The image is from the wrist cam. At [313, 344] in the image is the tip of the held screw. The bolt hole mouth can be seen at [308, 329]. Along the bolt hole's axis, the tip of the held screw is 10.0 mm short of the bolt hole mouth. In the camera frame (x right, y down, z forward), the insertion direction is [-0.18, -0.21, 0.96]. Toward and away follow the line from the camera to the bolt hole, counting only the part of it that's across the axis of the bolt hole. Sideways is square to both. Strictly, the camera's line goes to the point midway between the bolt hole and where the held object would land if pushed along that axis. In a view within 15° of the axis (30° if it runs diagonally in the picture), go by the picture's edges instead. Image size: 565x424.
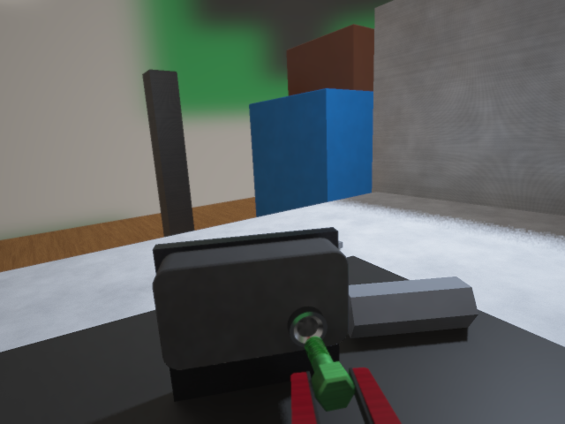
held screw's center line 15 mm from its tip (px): [325, 369]
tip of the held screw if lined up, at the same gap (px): [315, 343]
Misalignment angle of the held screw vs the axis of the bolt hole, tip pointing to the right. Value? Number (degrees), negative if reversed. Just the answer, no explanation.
+0.1
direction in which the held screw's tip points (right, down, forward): [-0.18, -0.22, 0.96]
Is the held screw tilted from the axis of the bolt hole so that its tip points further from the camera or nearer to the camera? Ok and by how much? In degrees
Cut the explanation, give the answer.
0.1 degrees nearer
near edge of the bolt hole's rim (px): [304, 321]
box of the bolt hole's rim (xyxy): [298, 319, 319, 339]
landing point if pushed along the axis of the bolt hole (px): [307, 330]
